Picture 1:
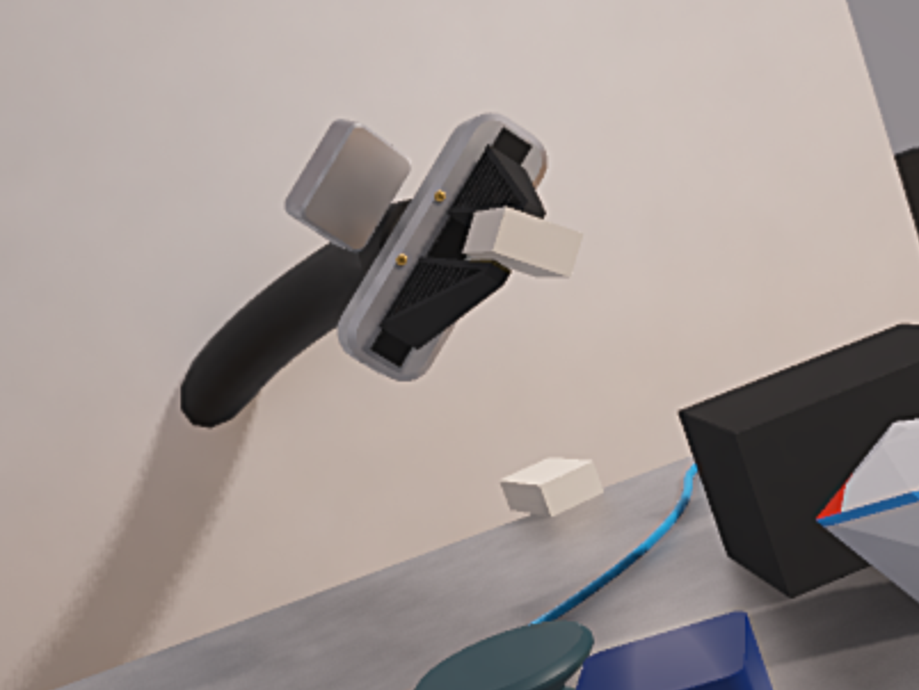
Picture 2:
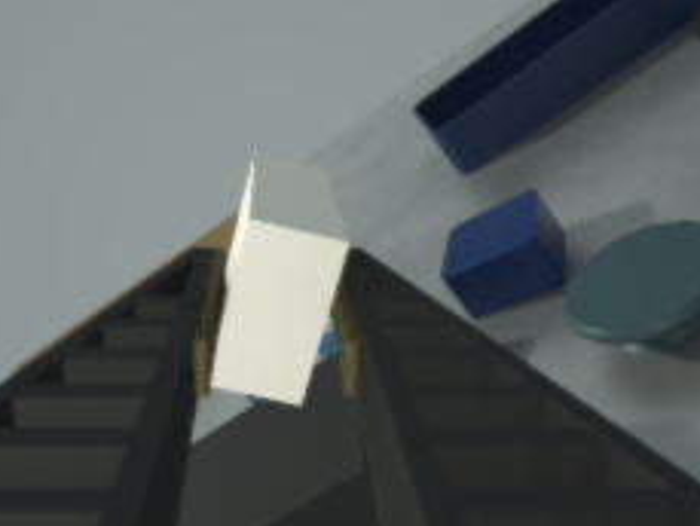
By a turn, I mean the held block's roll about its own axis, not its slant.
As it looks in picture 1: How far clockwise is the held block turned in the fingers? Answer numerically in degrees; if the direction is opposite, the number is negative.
-14

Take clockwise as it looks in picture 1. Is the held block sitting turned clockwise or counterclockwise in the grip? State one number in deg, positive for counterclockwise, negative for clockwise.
14

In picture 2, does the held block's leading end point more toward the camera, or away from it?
Away
